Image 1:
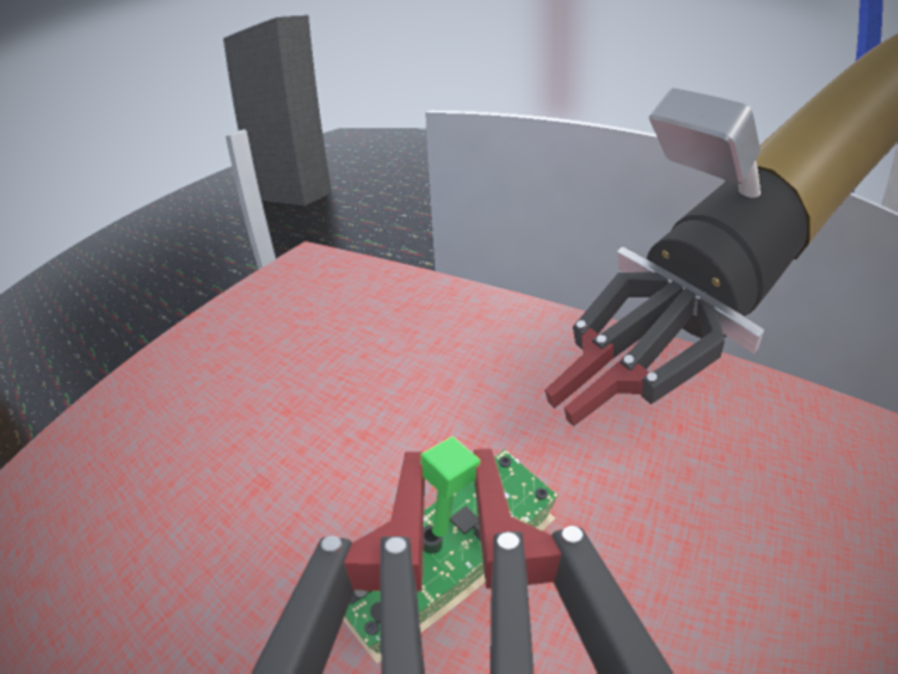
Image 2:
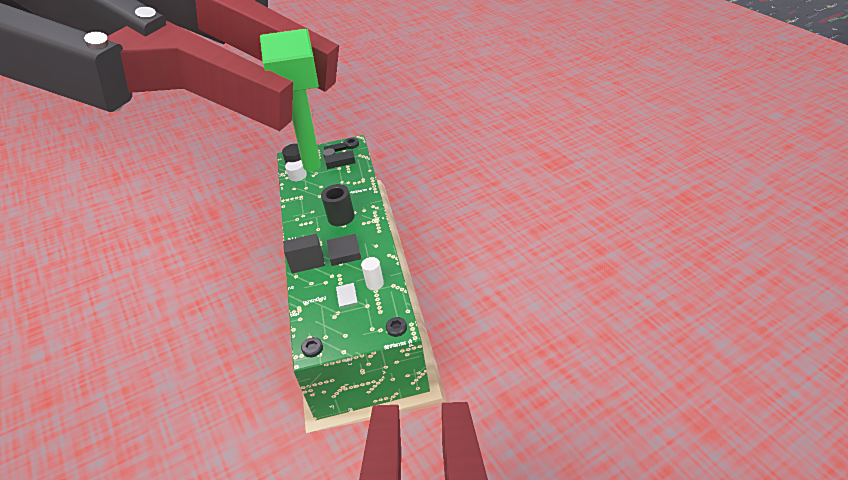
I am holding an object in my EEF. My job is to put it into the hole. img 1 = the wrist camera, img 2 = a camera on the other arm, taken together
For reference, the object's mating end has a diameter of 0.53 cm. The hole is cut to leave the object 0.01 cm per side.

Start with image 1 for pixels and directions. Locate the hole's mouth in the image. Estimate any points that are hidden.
[431, 535]
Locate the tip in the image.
[440, 530]
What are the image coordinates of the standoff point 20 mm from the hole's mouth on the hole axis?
[429, 513]
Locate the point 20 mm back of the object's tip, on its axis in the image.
[444, 498]
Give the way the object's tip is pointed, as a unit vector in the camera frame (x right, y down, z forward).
[-0.09, 0.83, 0.54]
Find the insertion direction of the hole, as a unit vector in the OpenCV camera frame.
[-0.01, 0.75, 0.66]
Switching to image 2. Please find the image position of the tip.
[311, 165]
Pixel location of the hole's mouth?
[334, 192]
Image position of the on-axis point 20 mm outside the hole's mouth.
[320, 139]
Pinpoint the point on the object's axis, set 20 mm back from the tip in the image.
[300, 112]
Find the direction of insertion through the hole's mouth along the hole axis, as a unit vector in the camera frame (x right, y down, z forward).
[0.10, 0.72, 0.69]
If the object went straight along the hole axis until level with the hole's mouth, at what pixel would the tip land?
[320, 197]
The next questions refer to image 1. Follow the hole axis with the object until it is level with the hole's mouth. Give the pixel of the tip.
[440, 542]
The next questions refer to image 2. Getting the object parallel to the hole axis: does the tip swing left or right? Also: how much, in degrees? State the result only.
2.8° right
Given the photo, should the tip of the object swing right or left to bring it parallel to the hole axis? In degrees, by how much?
2.8° right
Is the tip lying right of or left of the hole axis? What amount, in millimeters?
4.5 mm left
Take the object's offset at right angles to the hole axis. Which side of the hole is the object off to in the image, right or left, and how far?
Left, 4.5 mm
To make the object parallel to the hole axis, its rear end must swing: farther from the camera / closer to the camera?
farther
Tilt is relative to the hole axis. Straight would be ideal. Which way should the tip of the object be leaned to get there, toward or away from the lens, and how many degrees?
Toward the lens, 9.0°
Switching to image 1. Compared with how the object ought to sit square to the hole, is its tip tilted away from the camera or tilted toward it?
Toward it
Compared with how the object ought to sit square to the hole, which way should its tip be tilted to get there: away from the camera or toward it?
Away from the camera
